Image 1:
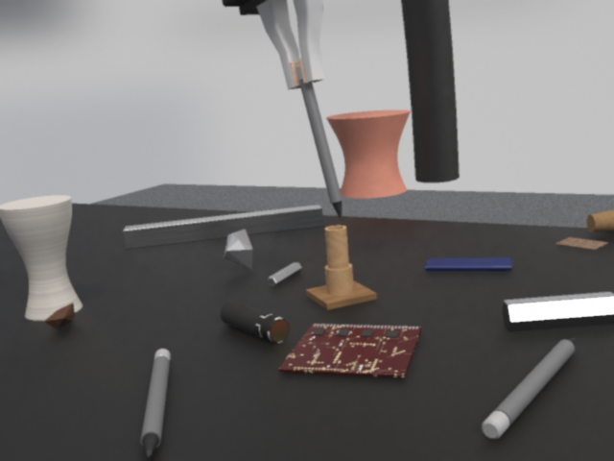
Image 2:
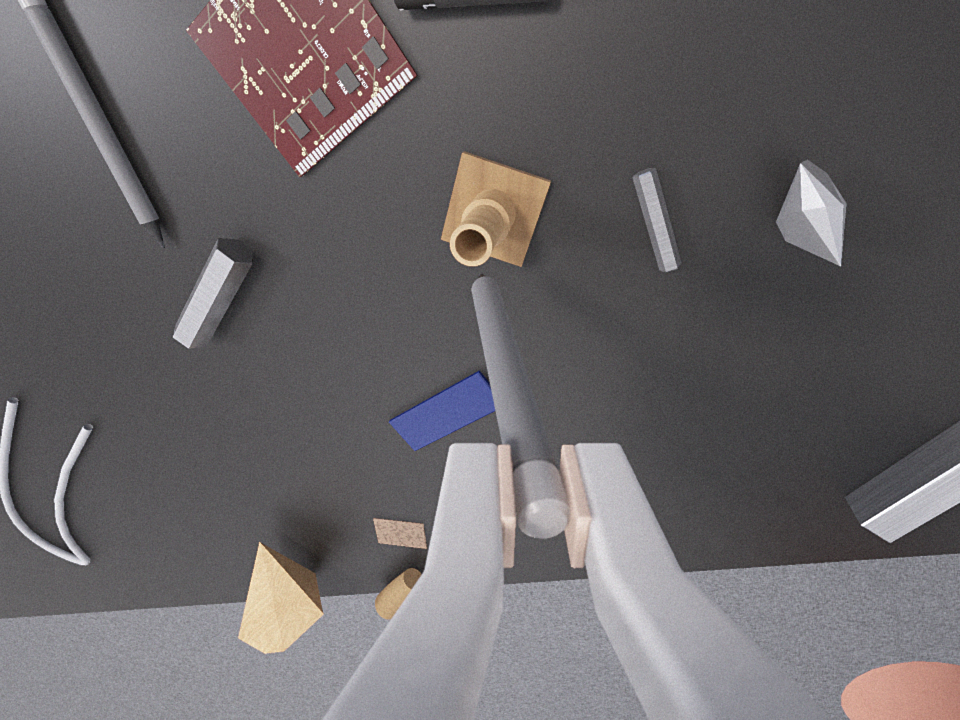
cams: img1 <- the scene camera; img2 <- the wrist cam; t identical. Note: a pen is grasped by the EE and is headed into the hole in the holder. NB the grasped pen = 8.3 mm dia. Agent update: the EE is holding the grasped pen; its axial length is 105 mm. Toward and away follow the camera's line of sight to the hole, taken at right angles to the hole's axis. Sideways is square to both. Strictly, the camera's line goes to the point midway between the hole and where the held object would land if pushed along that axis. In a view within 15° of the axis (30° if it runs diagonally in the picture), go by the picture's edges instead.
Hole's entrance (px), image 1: (335, 227)
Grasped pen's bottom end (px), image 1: (341, 220)
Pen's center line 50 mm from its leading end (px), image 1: (322, 147)
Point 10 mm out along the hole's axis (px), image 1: (334, 212)
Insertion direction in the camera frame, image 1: [0.08, 0.97, 0.23]
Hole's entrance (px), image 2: (470, 245)
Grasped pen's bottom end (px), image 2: (481, 274)
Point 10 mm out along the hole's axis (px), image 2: (464, 255)
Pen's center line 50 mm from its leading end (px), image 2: (500, 347)
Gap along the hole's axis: 2.5 mm
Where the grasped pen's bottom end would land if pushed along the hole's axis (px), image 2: (482, 271)
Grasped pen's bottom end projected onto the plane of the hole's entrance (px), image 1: (341, 224)

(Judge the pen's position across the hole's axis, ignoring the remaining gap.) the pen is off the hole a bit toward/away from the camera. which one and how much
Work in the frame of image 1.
away, 8.6 mm

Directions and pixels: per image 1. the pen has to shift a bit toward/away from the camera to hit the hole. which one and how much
toward, 8.6 mm

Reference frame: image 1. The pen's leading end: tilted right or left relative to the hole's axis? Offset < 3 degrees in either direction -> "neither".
Right

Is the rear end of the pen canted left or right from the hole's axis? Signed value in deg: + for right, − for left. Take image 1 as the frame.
-10

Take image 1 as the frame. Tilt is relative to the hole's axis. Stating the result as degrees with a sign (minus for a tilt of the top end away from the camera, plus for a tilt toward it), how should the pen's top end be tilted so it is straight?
+12°

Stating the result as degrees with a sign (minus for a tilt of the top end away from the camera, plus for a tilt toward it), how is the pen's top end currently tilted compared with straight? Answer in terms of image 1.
-12°

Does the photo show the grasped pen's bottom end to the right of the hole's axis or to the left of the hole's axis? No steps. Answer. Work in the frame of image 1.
Right

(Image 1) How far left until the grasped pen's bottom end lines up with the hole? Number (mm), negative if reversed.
+4.2
